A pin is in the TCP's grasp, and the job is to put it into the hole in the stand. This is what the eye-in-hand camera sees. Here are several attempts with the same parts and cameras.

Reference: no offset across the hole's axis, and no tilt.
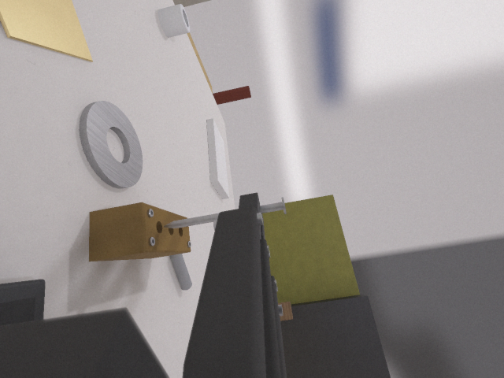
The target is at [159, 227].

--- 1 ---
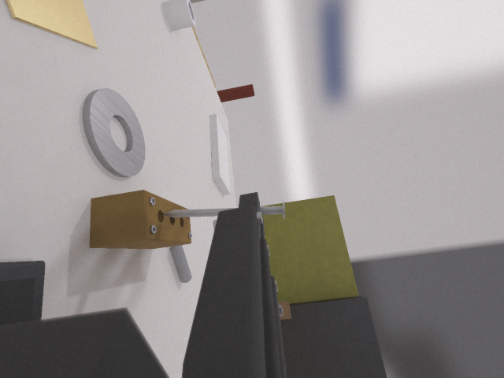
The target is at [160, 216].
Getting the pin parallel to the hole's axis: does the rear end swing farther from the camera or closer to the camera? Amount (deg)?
Farther, 1.0°

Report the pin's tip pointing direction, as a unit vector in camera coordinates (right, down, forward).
[-0.99, 0.04, 0.11]

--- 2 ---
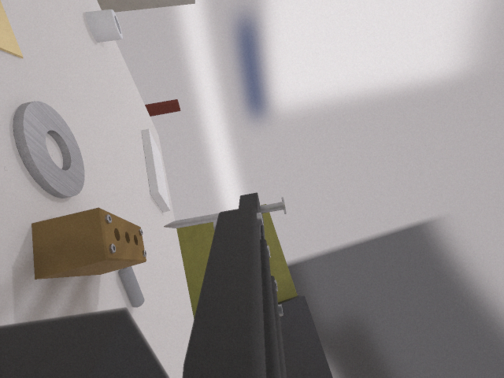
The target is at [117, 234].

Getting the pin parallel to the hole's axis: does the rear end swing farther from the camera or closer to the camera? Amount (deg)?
Farther, 15.2°

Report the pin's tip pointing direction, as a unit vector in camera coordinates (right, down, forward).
[-0.98, 0.18, 0.09]

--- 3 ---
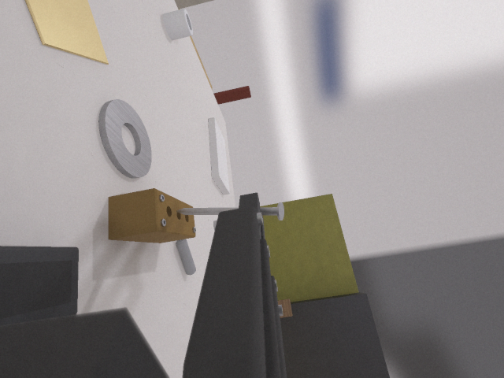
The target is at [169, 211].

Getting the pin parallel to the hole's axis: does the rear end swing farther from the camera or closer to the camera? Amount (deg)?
Farther, 18.8°

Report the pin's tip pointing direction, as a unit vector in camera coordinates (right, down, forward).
[-0.91, 0.04, 0.41]

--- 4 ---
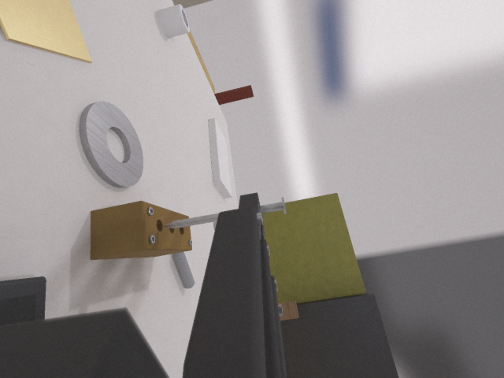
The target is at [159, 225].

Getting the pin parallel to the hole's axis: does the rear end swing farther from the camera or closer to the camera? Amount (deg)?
Closer, 1.0°

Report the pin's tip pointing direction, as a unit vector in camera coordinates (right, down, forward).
[-0.98, 0.18, 0.09]

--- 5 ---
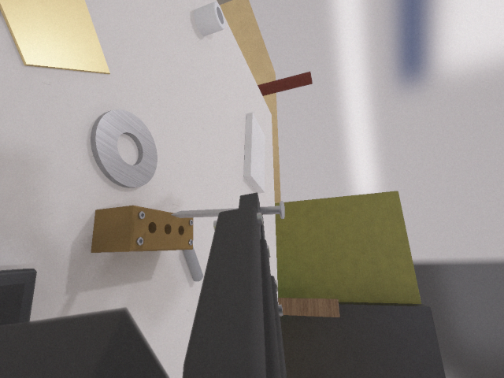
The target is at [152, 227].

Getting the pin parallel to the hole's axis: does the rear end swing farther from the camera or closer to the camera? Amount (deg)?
Closer, 1.2°

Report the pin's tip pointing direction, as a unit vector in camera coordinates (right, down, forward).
[-0.95, 0.07, 0.31]

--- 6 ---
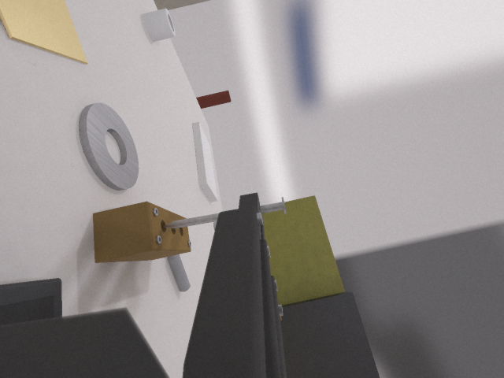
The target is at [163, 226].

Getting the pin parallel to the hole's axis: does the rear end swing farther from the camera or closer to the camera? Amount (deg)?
Farther, 4.0°

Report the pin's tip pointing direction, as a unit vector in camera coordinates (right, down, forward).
[-0.98, 0.18, 0.09]

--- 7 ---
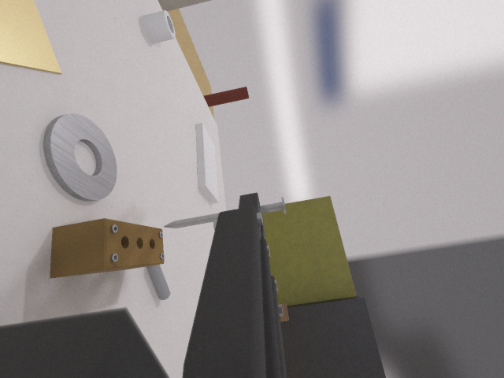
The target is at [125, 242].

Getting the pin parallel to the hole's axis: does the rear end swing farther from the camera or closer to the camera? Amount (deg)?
Farther, 0.1°

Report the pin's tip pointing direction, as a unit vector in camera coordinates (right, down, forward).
[-0.98, 0.18, 0.09]
